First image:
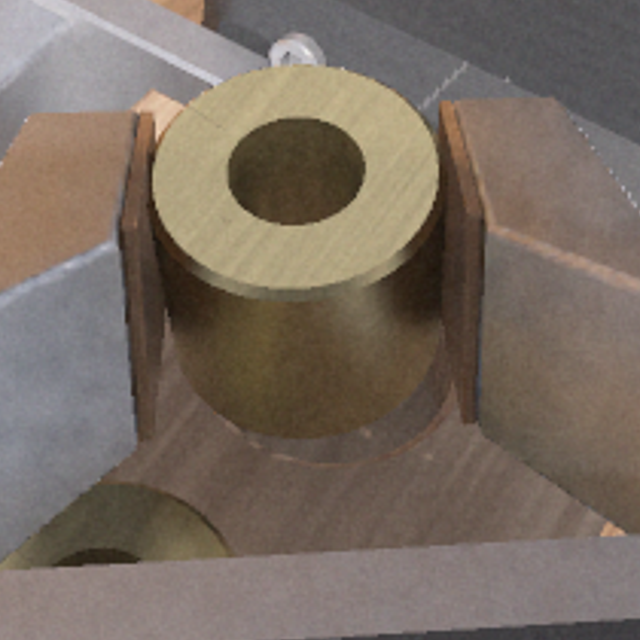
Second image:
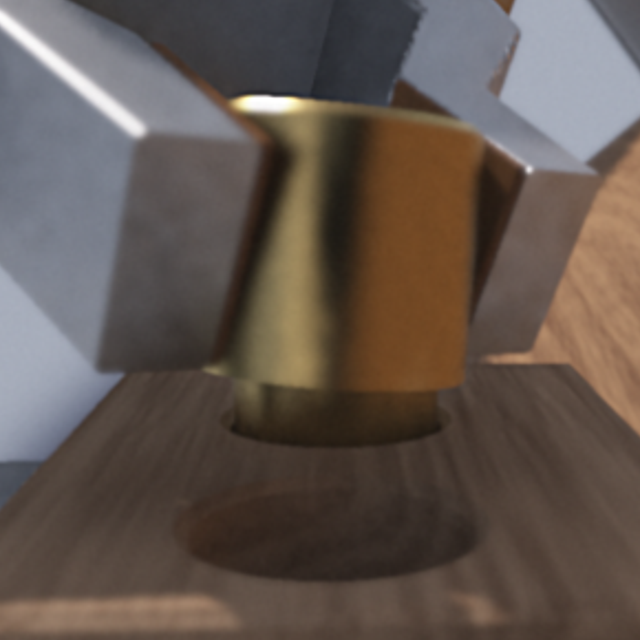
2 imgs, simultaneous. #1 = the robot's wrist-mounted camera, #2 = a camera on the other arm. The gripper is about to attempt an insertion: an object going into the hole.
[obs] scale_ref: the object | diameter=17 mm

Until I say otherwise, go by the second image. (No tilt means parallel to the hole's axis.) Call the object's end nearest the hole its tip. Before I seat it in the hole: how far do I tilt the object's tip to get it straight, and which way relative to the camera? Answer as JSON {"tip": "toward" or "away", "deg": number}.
{"tip": "away", "deg": 5}
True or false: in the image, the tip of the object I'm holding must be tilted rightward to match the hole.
True
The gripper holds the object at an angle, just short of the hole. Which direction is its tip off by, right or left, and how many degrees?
Left, 4 degrees
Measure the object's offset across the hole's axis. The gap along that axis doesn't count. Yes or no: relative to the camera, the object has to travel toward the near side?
Yes
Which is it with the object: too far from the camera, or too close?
Too far from the camera, 4.5 mm.
